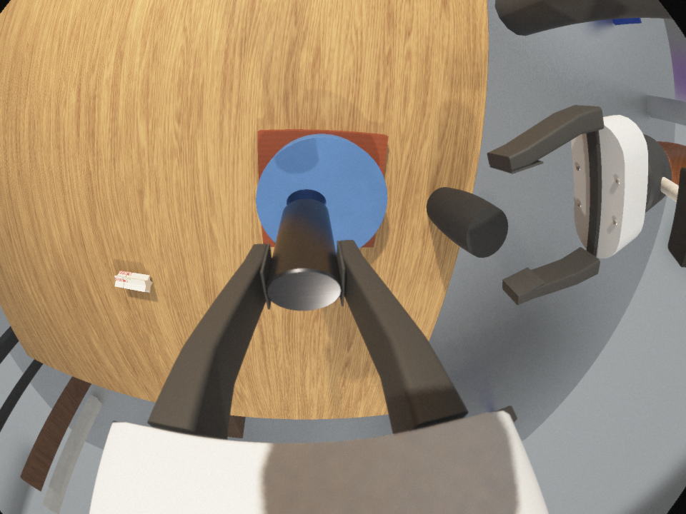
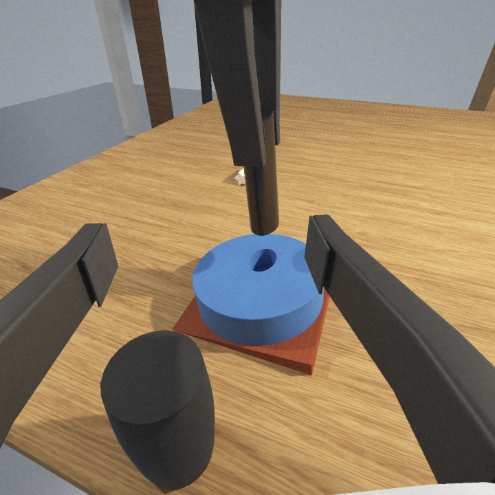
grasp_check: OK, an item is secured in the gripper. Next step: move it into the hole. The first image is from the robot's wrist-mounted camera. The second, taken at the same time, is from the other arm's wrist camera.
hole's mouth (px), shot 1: [306, 202]
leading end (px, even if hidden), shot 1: [305, 213]
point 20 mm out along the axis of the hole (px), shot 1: [306, 210]
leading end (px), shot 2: [265, 225]
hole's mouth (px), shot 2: [262, 259]
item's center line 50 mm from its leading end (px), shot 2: [260, 174]
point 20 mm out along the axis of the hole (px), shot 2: [261, 243]
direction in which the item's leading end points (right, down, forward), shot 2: [0.10, 0.82, 0.57]
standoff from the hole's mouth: 40.5 mm
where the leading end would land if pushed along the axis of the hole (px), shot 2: [267, 260]
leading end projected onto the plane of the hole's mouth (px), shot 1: [306, 197]
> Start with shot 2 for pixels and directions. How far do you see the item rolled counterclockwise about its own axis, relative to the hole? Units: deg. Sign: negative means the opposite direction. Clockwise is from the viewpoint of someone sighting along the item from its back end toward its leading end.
3
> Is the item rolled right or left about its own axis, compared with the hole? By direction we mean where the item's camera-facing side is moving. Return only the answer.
right
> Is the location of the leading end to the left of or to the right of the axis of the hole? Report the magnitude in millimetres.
right, 5.1 mm
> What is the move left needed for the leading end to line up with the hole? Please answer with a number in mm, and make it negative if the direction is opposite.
5.1
